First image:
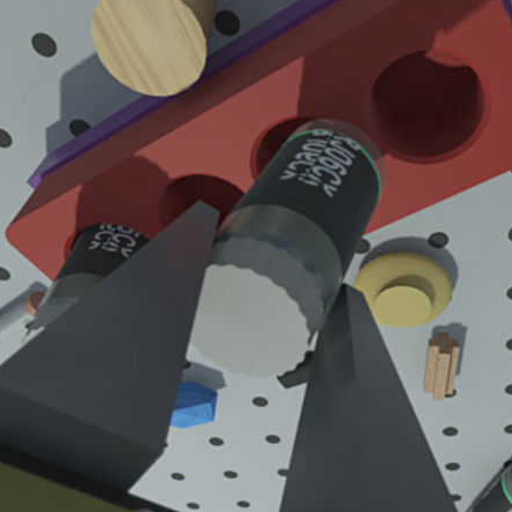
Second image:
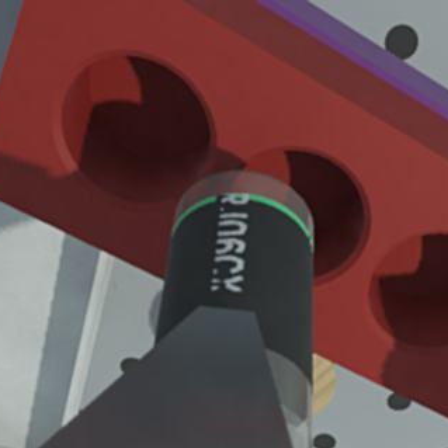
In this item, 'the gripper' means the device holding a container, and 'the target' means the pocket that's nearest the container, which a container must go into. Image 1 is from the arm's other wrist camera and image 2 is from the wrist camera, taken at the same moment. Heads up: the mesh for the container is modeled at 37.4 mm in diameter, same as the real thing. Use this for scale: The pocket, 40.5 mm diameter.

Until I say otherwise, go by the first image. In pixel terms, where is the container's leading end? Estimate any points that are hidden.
(335, 167)
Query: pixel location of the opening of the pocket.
(308, 168)
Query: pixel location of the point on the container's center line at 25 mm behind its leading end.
(314, 201)
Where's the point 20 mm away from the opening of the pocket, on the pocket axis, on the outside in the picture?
(303, 198)
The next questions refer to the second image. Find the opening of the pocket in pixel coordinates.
(294, 221)
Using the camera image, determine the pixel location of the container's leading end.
(244, 224)
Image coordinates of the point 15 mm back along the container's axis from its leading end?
(241, 261)
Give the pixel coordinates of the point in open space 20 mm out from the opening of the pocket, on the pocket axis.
(290, 255)
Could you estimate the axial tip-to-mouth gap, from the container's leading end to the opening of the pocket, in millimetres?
13 mm
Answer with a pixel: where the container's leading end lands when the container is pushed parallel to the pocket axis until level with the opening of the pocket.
(248, 204)
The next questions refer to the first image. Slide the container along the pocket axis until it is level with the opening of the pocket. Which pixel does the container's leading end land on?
(337, 149)
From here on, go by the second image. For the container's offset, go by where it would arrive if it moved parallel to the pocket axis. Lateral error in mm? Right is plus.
-13 mm
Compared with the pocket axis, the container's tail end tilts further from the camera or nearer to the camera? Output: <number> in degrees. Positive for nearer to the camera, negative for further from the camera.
-12
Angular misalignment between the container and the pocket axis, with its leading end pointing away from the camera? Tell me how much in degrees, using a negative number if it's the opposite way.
-12
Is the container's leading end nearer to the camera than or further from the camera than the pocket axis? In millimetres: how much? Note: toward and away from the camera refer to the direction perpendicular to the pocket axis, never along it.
nearer, 3 mm
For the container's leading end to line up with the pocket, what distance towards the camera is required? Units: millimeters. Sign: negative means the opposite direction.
-3
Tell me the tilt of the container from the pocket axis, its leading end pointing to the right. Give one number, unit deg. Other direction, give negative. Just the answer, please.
-4
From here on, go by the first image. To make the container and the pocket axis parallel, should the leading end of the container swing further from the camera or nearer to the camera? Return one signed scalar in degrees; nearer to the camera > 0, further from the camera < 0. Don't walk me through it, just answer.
3
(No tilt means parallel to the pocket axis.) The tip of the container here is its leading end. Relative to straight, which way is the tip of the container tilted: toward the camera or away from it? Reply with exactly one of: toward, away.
away
